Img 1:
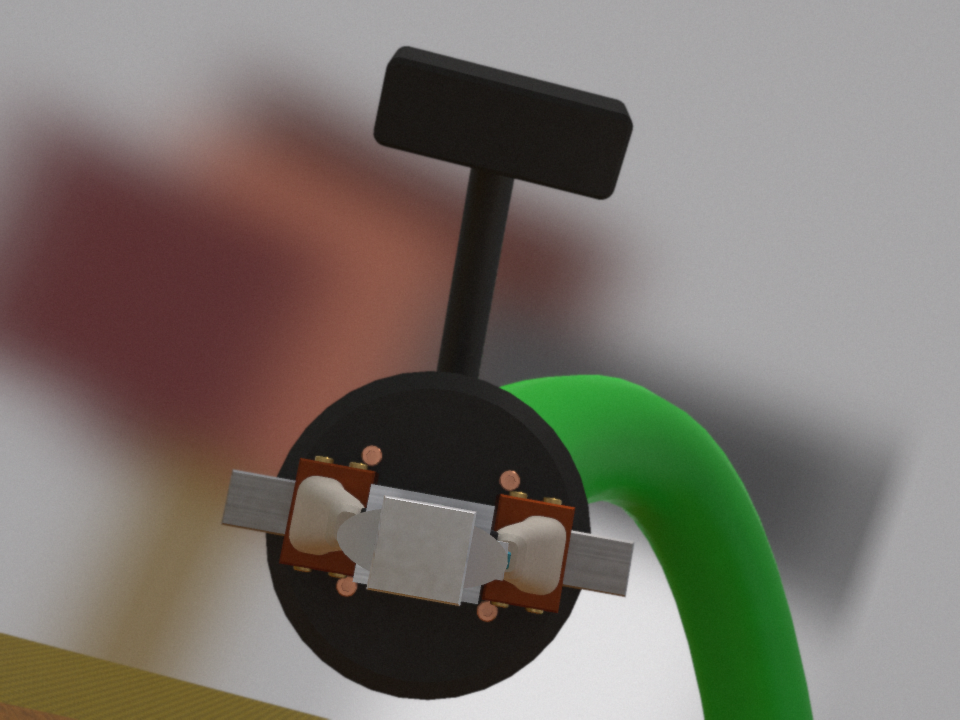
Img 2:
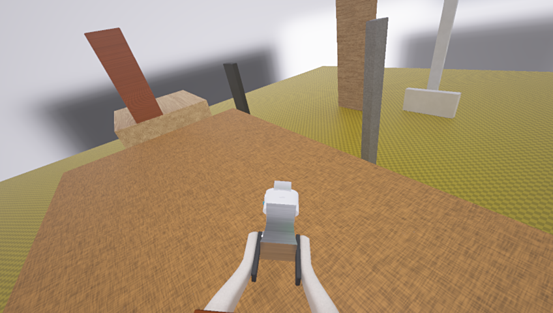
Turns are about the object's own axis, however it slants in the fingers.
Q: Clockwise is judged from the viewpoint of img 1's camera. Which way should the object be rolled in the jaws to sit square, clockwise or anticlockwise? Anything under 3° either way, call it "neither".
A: neither

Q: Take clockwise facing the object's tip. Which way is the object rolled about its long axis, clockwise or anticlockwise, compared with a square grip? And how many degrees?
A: 0°

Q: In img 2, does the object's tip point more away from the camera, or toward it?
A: away
